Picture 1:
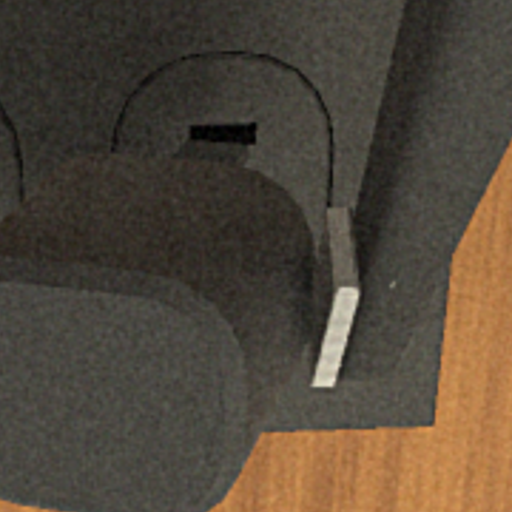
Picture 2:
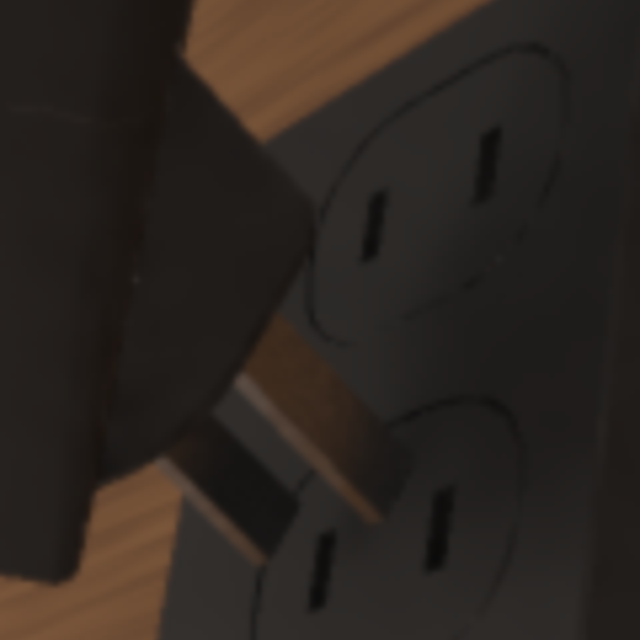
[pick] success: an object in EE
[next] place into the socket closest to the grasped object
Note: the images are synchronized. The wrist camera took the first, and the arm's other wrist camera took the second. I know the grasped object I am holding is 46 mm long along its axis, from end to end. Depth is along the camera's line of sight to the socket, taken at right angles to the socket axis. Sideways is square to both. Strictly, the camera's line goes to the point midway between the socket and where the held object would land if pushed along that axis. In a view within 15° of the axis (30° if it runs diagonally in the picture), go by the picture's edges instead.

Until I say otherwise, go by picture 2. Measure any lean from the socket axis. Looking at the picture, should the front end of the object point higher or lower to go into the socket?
higher
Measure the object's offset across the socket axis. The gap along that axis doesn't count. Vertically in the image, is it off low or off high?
High
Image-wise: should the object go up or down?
Down
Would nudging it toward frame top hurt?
Yes
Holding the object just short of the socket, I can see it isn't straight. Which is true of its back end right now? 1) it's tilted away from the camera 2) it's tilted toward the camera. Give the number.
1
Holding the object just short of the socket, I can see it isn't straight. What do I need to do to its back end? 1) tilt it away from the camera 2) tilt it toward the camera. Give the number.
2
